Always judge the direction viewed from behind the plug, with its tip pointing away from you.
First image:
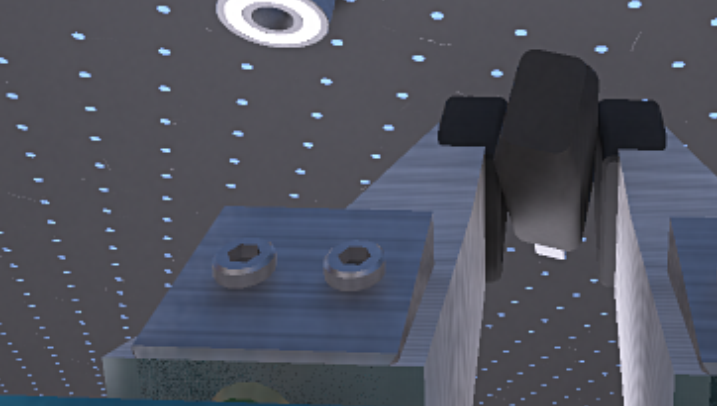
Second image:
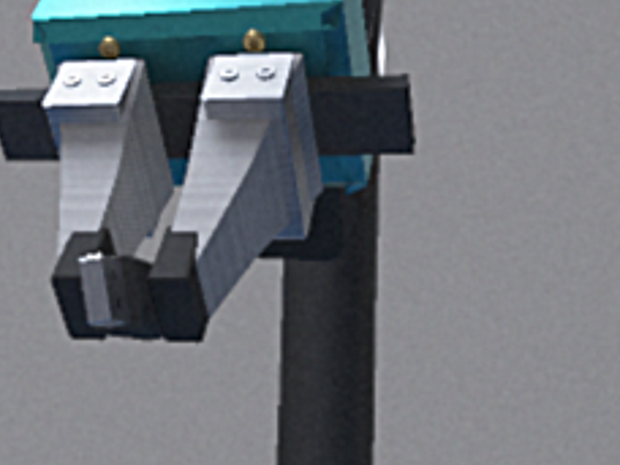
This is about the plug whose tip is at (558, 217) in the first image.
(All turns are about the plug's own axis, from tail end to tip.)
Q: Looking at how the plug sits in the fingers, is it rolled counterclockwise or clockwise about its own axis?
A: Clockwise

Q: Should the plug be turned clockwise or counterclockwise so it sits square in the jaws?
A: Counterclockwise
